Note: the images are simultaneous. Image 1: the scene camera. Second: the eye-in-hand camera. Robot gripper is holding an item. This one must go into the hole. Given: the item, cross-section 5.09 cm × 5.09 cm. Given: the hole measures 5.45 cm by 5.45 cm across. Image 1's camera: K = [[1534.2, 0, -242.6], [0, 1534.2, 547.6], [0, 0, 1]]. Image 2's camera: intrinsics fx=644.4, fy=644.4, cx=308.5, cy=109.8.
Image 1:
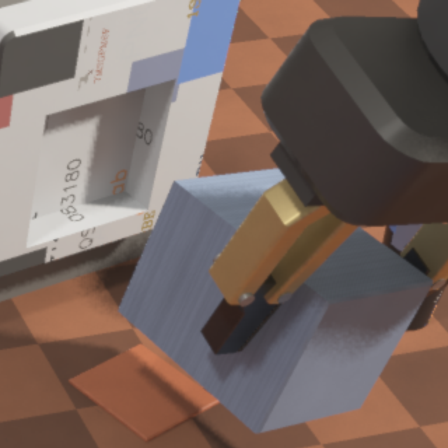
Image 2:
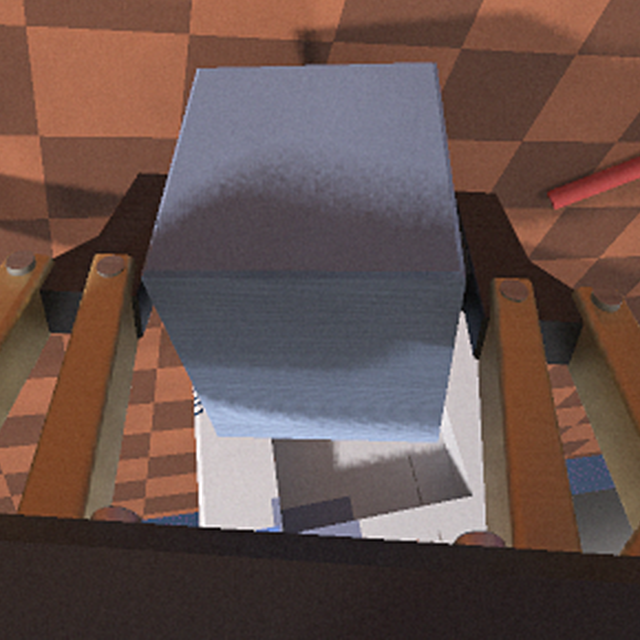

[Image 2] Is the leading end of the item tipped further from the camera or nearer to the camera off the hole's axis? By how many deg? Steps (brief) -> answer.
If it were straight, the item would be seen about 25° from end-on
It's seen about 26° from end-on
Its rear end leans 26 - 25 = 1° further from the camera, so its leading end points nearer to the camera
=> Nearer, 1°

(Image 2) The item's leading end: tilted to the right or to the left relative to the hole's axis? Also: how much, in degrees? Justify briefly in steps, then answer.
Leading end at (329, 336)
50 mm back along its center line: (316, 222)
If it were straight, that would be at (332, 226)
The difference has a component of 16.7 px to the left
At about 4.87 px/mm, that's 16.7 / 4.87 = 3.4 mm
Its rear end leans asin(3.4 / 50) = 4° that way, so its leading end points to the right
=> Right, 4°

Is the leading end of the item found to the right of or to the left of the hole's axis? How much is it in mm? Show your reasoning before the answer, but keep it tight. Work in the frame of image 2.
Leading end at (329, 336), hole at (357, 415)
Gap along the axis ≈ 46.9 mm
Pushed straight in, it lands at (328, 404)
Its miss has a component of 30.6 px to the left
Scale that way ≈ 3.24 px/mm
Offset = 30.6 / 3.24 = 9.4 mm
=> Left, 9.4 mm

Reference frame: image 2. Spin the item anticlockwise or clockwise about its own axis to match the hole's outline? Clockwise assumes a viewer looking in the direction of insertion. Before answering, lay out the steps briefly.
Across its leading end, its midline runs from (236, 335) to (425, 338)
Matched to the hole, that would run from (236, 355) to (421, 317)
So it's rolled about 13° clockwise
=> Anticlockwise

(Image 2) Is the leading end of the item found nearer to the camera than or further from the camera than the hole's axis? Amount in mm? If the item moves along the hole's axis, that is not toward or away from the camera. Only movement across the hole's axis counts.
Further, 2.2 mm
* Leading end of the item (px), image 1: (196, 238)
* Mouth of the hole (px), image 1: (99, 165)
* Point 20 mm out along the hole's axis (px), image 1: (132, 193)
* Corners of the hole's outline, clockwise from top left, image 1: (45, 115), (176, 78), (148, 210), (26, 248)
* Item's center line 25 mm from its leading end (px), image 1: (245, 278)
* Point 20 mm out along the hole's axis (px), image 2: (360, 389)
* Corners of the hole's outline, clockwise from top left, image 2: (259, 346), (417, 318), (473, 495), (283, 535)
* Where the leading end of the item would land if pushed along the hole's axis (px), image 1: (116, 171)
